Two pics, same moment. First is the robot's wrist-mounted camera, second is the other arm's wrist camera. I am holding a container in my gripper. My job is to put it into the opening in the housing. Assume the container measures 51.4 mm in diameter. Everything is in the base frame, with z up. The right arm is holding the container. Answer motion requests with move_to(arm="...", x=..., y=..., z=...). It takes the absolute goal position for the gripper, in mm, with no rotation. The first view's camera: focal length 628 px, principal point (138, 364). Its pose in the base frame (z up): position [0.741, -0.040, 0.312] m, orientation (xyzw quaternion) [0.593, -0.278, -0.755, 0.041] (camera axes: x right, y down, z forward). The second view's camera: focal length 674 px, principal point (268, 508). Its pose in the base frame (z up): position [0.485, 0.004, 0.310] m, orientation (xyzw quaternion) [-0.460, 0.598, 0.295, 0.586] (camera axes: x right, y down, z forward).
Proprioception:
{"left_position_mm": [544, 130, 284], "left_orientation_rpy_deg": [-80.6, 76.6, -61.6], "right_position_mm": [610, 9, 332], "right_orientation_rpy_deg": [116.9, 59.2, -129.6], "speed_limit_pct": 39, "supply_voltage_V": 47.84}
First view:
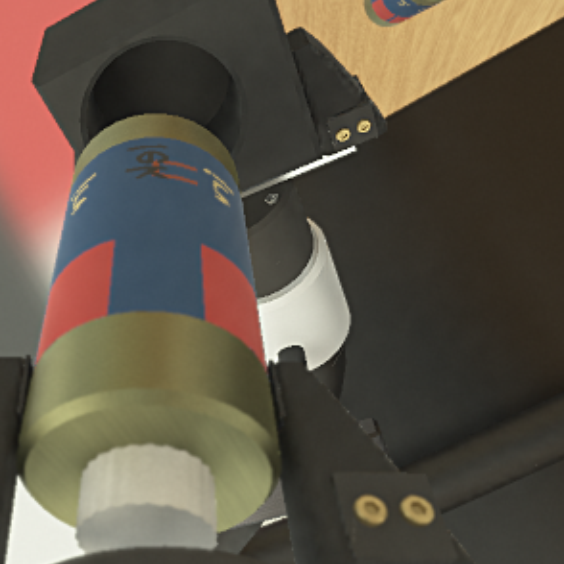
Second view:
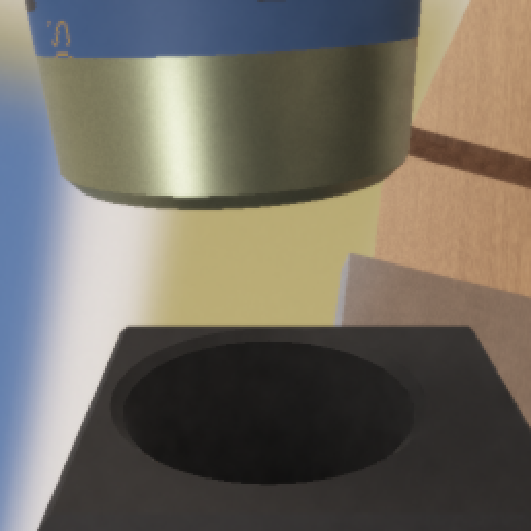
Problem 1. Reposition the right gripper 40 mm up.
move_to(arm="right", x=610, y=9, z=372)

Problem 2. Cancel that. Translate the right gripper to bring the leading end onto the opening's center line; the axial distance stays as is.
move_to(arm="right", x=612, y=8, z=327)
